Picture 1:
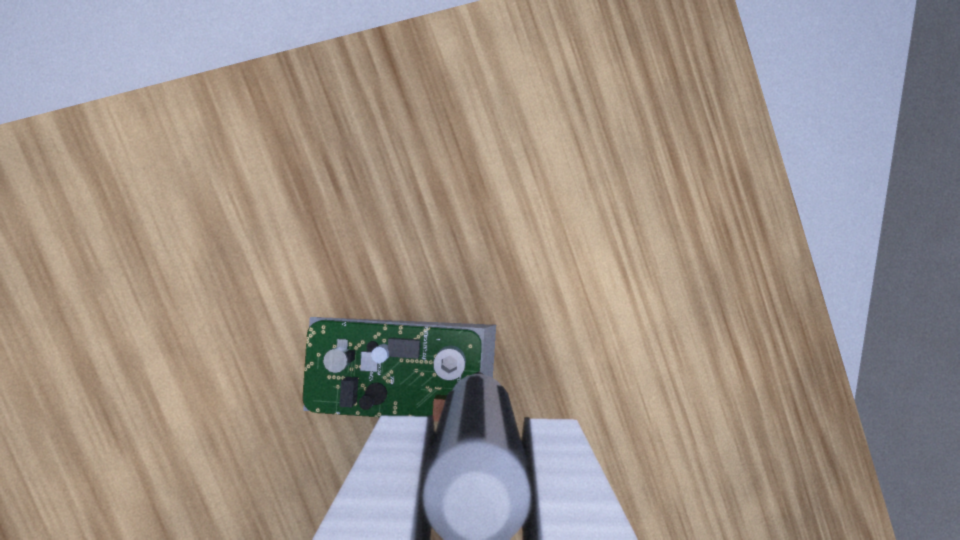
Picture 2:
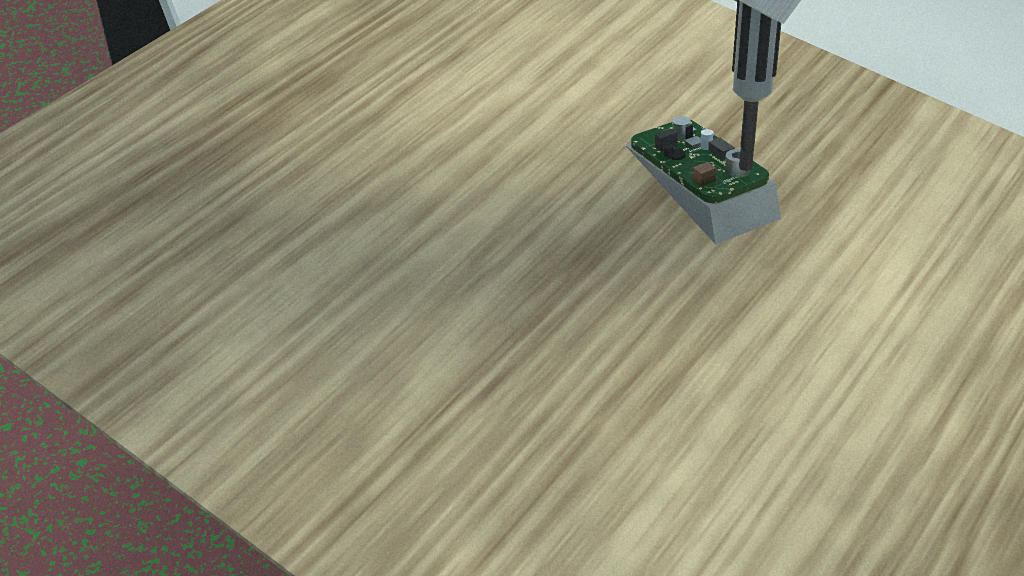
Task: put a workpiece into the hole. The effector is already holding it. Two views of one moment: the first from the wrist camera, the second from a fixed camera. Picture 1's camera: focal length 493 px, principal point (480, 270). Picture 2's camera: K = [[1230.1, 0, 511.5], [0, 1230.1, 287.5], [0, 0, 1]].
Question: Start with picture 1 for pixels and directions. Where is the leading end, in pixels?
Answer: (478, 379)
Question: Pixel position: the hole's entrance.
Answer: (449, 364)
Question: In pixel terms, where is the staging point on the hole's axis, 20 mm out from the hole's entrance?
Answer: (444, 377)
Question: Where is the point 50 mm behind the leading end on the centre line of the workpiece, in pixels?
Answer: (478, 419)
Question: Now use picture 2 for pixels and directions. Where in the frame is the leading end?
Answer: (745, 168)
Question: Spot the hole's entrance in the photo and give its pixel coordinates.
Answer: (738, 155)
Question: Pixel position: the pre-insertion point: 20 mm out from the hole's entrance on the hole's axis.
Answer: (740, 111)
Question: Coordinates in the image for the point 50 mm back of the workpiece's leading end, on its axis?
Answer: (755, 50)
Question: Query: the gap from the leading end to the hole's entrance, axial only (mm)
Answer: 0.2 mm
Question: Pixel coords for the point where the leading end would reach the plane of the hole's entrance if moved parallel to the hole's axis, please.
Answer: (745, 168)
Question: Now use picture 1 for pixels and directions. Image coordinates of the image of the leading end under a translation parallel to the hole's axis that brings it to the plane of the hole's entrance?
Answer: (478, 379)
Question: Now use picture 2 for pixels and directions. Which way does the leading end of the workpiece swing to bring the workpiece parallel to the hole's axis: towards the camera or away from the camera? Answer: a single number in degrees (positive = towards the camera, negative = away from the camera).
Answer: -1
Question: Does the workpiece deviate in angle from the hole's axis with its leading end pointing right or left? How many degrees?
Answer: Left, 2 degrees
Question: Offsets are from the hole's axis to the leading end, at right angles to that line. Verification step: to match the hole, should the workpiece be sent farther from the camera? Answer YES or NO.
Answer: YES
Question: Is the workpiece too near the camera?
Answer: Yes
